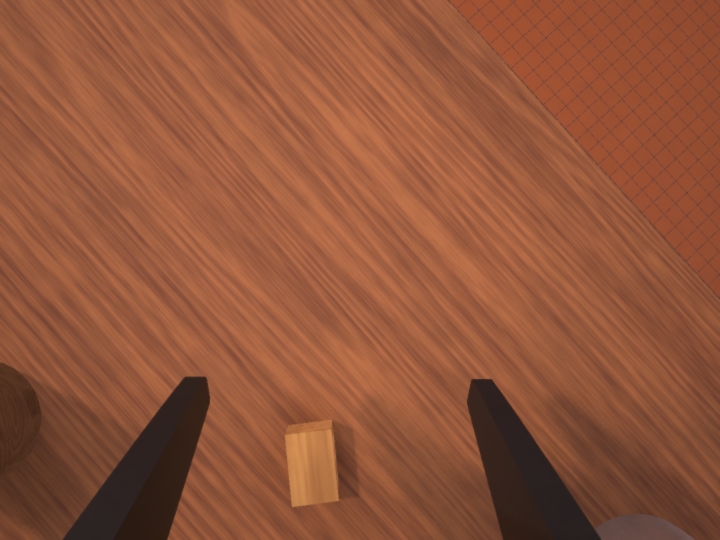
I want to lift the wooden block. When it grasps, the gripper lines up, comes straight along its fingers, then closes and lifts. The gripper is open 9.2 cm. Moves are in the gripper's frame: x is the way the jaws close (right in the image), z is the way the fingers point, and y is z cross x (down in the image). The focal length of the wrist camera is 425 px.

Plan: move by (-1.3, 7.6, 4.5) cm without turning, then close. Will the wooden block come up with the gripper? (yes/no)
yes

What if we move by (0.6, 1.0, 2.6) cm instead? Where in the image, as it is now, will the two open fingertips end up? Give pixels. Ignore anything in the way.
(245, 361) and (464, 363)

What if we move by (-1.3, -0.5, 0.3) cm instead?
(171, 370) and (433, 372)
